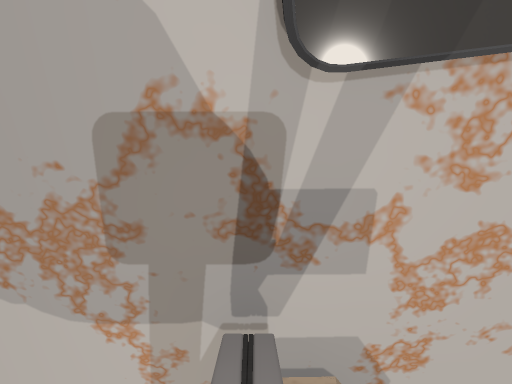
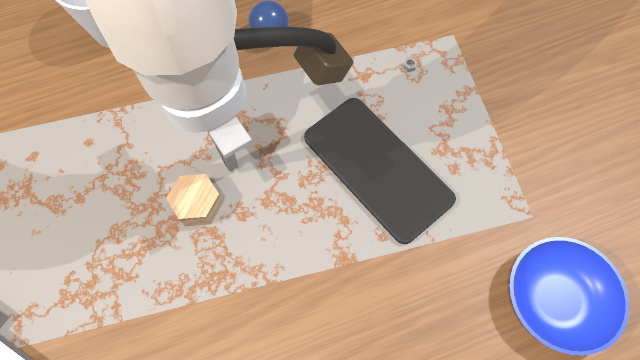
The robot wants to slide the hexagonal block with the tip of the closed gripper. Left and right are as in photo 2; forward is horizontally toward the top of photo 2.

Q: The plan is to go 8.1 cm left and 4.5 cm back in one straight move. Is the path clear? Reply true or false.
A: false
